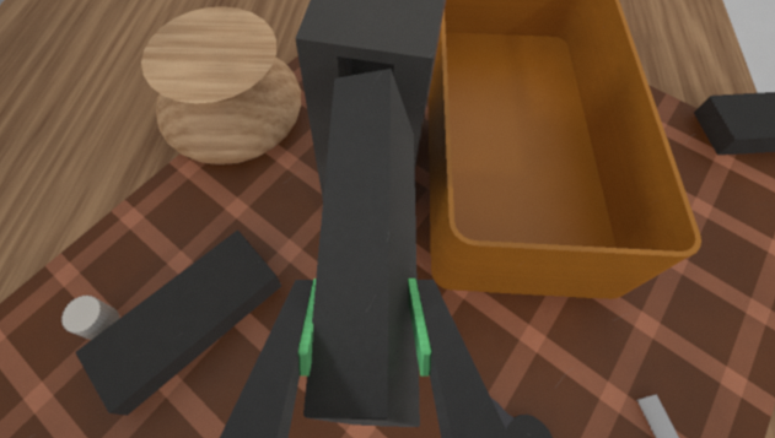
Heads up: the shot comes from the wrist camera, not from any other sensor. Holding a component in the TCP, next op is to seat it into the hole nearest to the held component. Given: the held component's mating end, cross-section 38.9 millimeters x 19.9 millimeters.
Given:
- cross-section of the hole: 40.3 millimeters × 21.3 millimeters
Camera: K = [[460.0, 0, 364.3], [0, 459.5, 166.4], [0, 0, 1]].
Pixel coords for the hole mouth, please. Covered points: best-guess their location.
(365,96)
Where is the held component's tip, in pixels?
(377,107)
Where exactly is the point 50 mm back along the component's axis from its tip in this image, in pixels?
(373,231)
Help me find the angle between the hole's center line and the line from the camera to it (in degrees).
51 deg
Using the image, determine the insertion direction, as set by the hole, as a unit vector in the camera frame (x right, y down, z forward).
[0.20, -0.84, 0.51]
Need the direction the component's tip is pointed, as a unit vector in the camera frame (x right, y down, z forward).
[0.04, -0.86, 0.51]
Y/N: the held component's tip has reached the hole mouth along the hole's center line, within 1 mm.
no
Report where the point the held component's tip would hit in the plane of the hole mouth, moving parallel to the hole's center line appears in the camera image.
(382,84)
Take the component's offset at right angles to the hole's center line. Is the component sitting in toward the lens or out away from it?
in
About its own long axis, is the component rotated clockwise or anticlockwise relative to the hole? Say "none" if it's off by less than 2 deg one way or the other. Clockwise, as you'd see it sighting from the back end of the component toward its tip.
anticlockwise
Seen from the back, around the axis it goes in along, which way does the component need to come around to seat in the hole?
Clockwise
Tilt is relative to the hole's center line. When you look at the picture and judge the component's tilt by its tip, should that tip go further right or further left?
The tip should go further right.
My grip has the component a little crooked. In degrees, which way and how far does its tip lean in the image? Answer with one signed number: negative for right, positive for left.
9°
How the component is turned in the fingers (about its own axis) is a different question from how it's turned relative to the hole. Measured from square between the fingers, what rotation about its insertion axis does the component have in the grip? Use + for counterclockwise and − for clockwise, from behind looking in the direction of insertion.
16°
